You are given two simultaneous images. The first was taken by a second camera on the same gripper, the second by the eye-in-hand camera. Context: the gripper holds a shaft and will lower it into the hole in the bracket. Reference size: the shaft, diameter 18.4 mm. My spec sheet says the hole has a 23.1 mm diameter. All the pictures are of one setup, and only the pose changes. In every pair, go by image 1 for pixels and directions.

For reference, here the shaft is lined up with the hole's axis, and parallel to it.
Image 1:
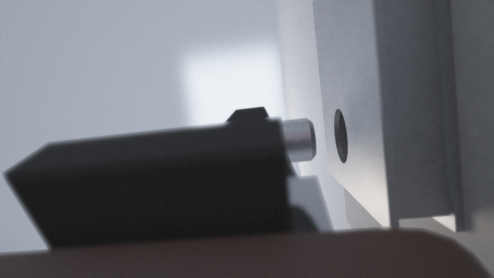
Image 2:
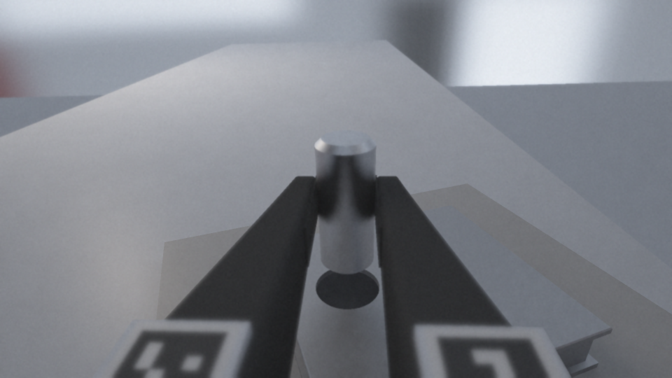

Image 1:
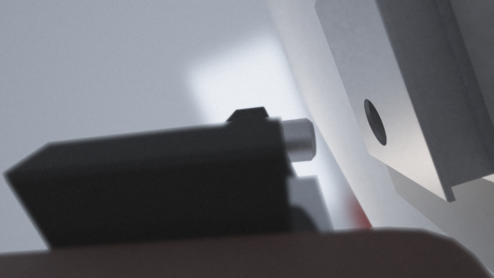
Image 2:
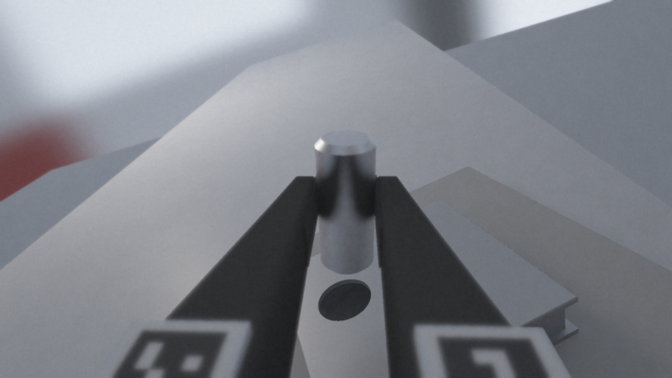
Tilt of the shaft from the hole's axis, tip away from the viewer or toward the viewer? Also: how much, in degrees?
Away, 5.7°
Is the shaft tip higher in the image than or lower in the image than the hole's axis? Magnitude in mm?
Higher, 2 mm
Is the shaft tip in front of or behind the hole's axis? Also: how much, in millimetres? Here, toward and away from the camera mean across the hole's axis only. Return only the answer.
In front, 16 mm

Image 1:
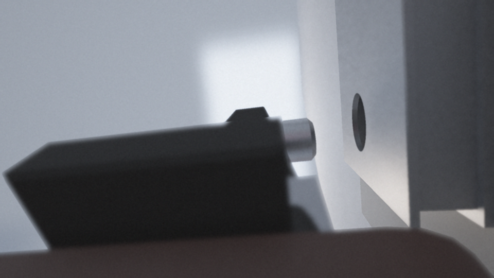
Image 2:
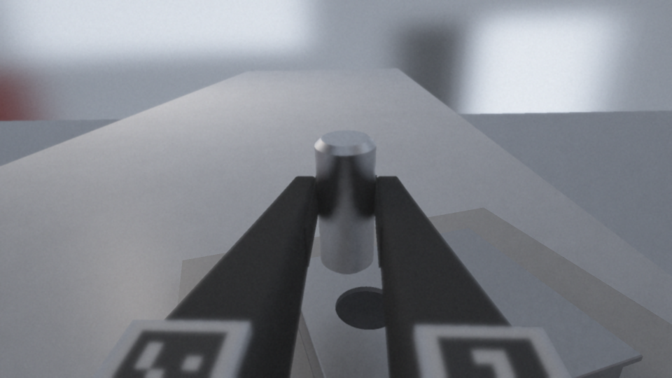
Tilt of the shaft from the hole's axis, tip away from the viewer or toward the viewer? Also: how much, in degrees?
Away, 3.8°
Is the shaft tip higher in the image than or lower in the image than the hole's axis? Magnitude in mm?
Lower, 5 mm
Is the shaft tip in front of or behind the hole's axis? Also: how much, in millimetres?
Behind, 6 mm

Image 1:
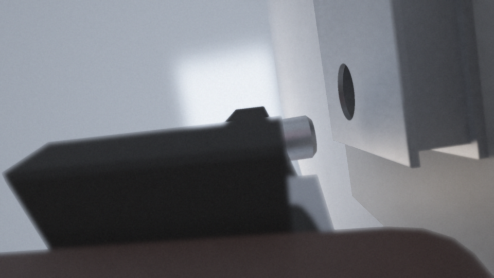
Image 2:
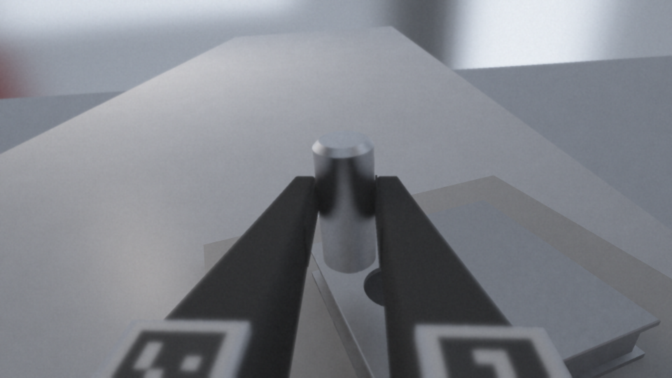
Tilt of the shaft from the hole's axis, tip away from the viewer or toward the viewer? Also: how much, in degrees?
Away, 0.2°
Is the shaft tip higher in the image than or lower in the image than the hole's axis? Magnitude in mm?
Lower, 16 mm
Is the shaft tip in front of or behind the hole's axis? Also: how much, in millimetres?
Behind, 4 mm

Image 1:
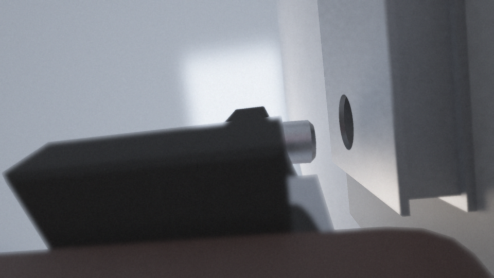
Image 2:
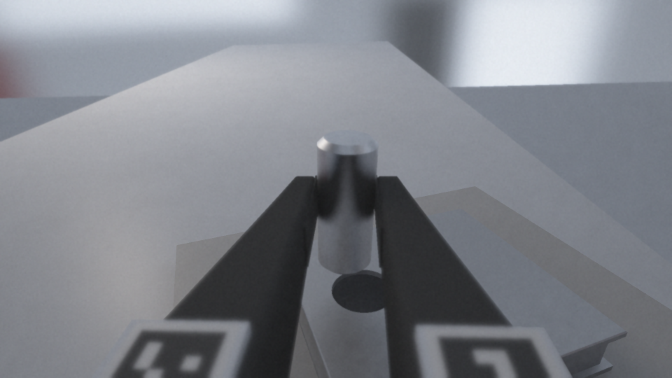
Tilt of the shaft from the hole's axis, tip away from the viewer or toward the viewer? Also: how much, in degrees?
Away, 0.6°
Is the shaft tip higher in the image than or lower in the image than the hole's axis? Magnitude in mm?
Lower, 6 mm
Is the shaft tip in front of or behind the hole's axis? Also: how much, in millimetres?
Behind, 2 mm
